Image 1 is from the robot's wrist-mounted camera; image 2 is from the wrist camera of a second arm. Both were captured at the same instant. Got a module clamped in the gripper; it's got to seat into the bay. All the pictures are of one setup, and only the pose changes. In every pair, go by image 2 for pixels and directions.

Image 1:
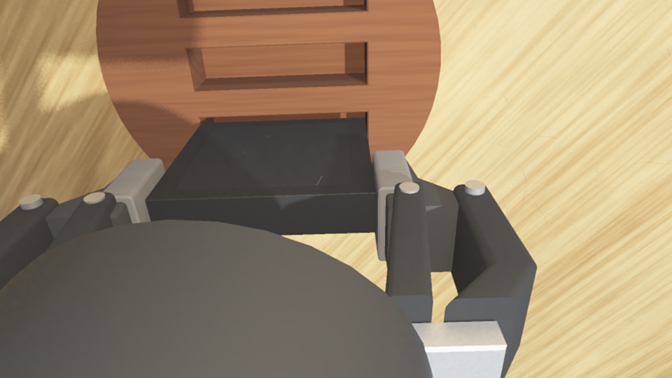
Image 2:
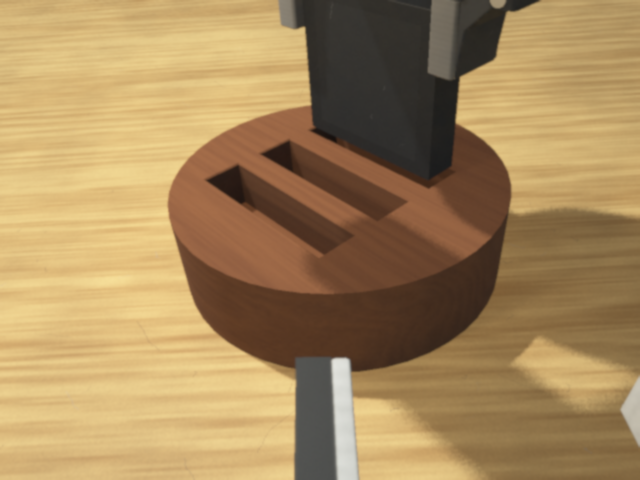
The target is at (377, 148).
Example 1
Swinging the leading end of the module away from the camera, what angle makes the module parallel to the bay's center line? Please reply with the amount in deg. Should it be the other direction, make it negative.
0
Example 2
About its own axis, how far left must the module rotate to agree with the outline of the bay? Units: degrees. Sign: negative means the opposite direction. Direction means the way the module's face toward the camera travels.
0
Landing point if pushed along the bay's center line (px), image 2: (377, 148)
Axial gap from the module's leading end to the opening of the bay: 2 mm

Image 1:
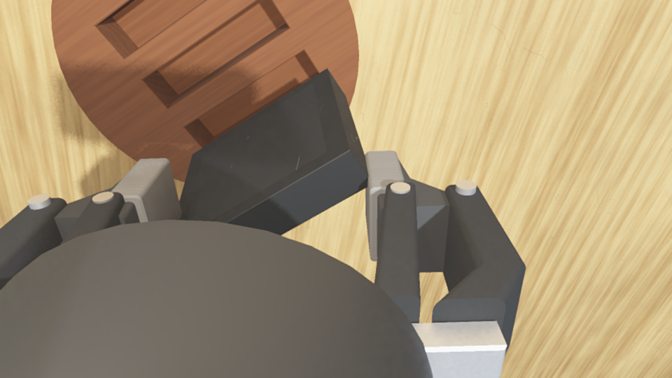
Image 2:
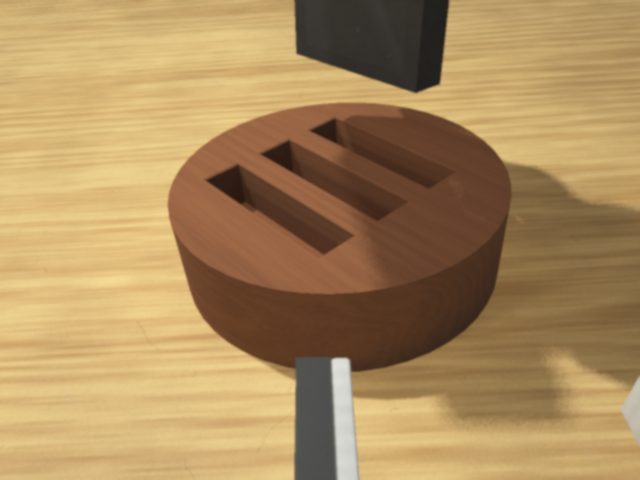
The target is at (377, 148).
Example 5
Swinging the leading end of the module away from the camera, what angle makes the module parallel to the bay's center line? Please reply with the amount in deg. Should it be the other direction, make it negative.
5
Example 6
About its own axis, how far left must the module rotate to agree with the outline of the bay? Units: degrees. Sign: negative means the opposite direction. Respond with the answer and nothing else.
0
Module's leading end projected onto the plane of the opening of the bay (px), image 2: (364, 138)
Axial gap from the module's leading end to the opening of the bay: 28 mm

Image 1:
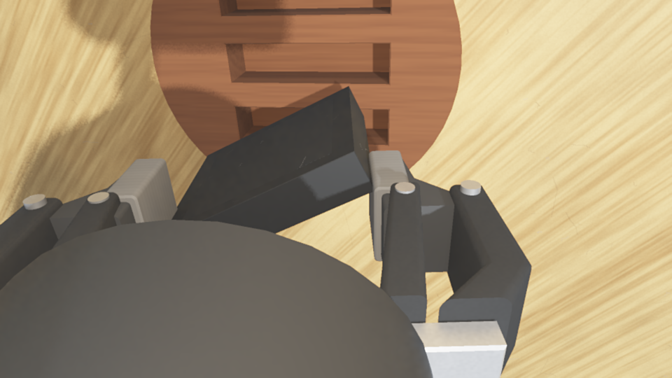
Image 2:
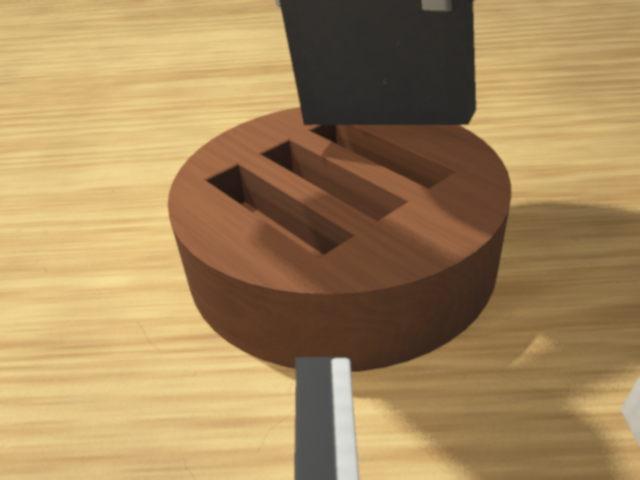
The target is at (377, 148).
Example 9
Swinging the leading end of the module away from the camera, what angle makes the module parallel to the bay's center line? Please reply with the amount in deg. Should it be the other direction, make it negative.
6
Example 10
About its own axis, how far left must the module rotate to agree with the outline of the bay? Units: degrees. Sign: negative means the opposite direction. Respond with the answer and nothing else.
25
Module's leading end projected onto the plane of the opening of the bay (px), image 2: (386, 157)
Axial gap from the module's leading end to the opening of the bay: 16 mm

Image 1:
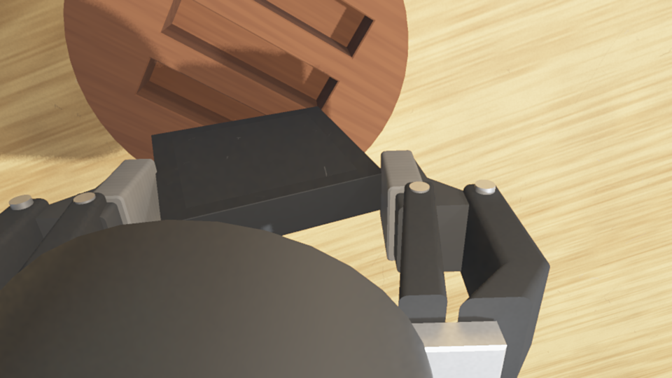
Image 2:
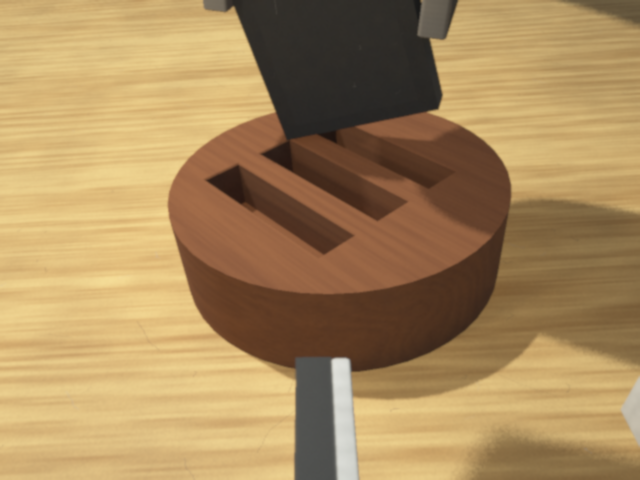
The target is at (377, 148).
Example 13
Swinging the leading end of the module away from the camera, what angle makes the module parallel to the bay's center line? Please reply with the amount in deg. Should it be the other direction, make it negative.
6
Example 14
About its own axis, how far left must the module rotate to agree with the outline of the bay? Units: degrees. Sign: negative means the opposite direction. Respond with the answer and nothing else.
32
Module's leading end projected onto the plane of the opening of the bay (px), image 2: (362, 141)
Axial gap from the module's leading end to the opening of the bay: 10 mm
